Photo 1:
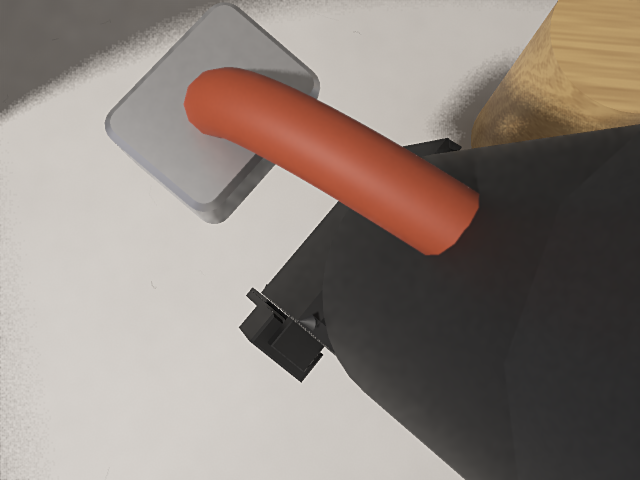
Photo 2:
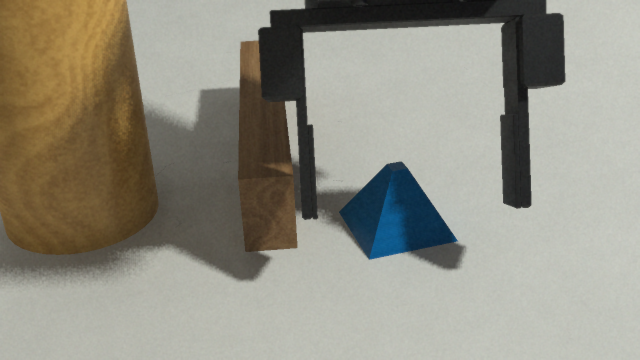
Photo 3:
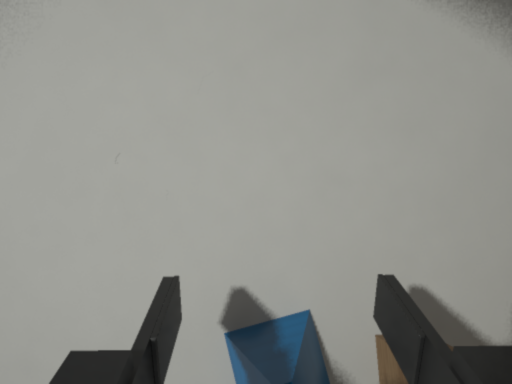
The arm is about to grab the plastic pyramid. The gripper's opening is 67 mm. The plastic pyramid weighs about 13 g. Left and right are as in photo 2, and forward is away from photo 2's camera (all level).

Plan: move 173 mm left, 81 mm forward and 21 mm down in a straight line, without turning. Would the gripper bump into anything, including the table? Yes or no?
Yes
